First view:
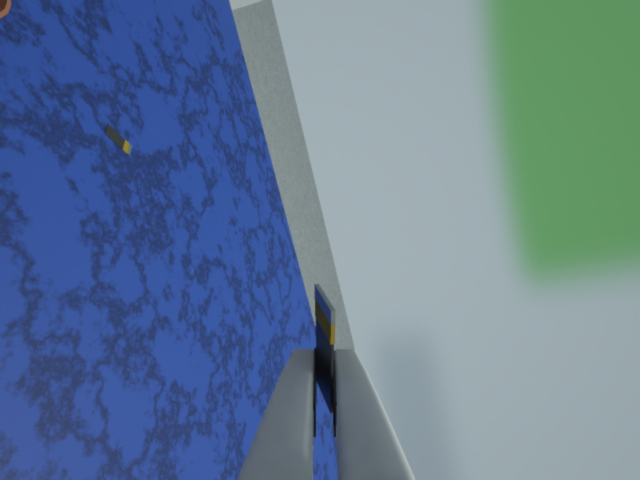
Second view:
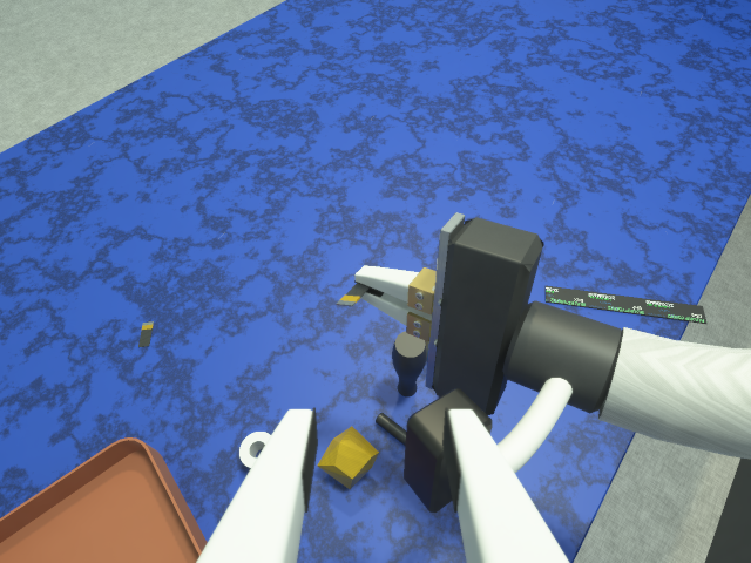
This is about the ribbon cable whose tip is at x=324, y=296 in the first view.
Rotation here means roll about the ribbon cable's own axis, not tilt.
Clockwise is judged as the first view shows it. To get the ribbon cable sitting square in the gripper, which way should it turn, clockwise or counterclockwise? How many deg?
clockwise, 18°
